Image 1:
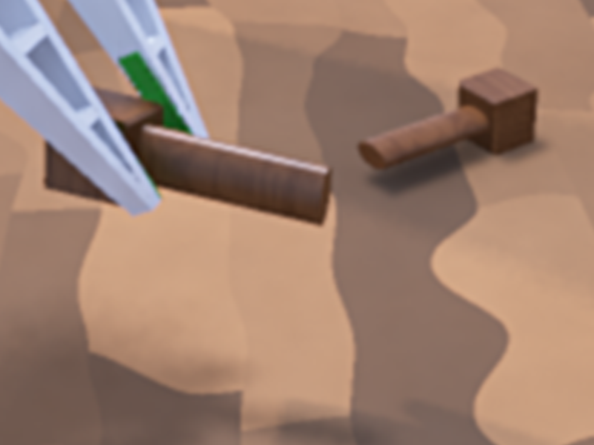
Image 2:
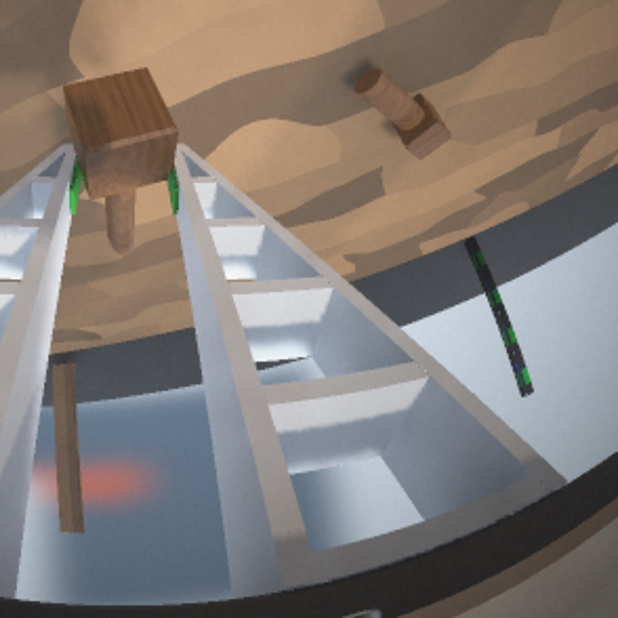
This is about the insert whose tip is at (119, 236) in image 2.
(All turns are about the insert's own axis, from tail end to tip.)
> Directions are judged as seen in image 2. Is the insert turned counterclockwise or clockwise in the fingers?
Counterclockwise

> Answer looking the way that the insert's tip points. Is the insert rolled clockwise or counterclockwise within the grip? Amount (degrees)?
Counterclockwise, 17.4°
